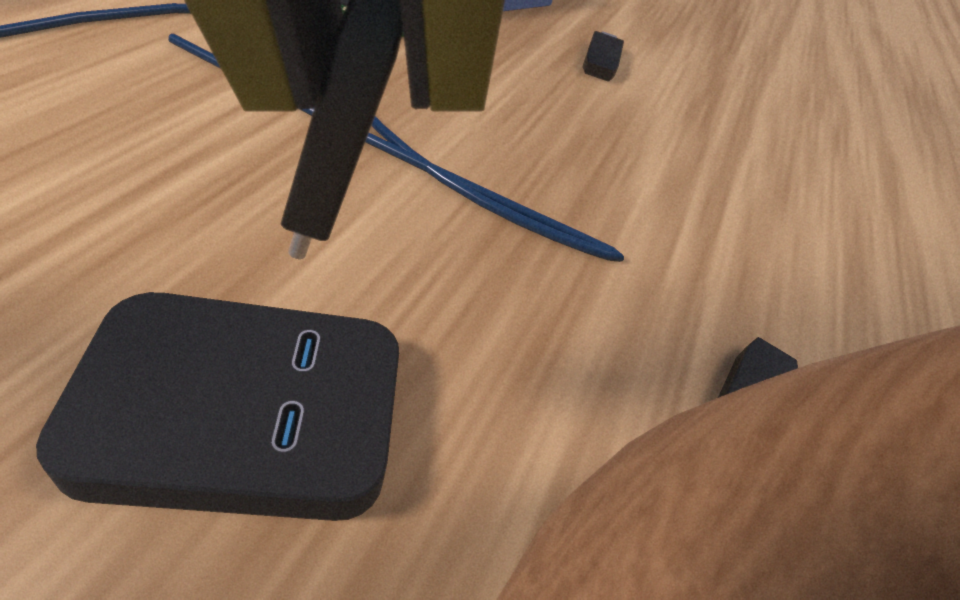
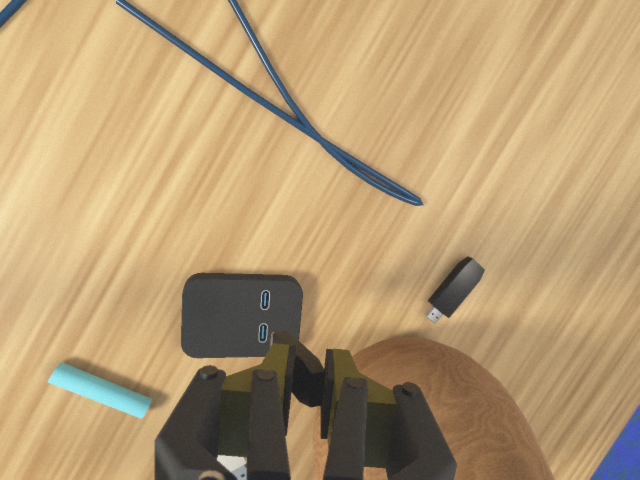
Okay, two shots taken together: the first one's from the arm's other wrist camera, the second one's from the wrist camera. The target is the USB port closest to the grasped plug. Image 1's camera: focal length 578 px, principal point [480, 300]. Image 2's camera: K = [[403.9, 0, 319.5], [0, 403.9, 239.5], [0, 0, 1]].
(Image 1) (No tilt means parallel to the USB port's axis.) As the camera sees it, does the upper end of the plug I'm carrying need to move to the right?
No
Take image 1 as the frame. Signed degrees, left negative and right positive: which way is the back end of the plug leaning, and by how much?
+13.7°
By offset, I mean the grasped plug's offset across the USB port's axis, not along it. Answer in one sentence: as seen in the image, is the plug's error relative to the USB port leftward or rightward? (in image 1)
Its error is leftward.
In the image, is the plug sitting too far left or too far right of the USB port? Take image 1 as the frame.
Left
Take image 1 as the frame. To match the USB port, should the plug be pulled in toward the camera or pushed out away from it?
Pushed out
